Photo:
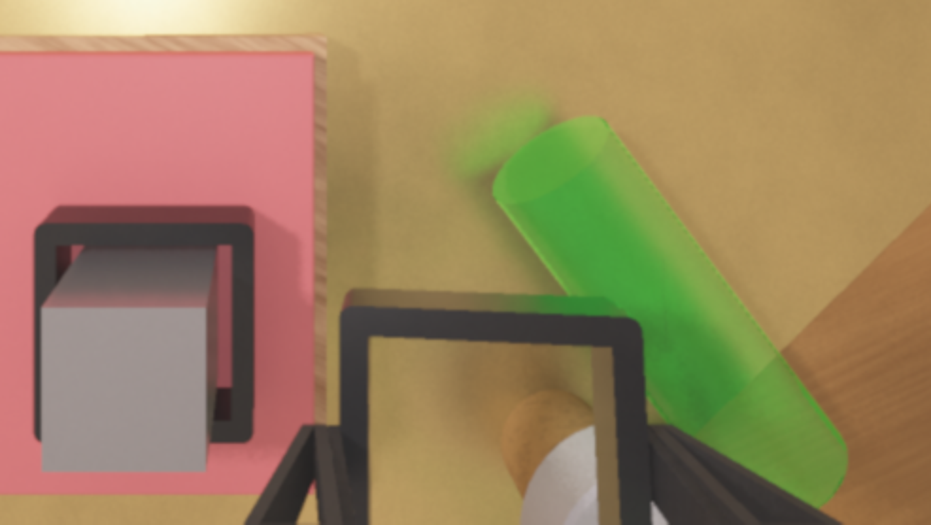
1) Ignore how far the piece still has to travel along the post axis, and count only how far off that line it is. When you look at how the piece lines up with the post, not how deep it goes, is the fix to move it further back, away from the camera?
No

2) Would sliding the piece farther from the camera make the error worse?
Yes

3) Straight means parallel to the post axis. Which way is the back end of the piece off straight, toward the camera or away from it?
Toward the camera, by 9°.

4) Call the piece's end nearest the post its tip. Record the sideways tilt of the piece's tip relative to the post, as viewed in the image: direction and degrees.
Right, 7°

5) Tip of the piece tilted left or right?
Right

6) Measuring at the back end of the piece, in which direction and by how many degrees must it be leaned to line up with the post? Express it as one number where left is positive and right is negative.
-7°

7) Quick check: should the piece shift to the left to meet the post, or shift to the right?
It should shift to the left.

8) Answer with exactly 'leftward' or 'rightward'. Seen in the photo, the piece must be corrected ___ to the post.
leftward

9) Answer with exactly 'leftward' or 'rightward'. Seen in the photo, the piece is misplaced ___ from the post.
rightward
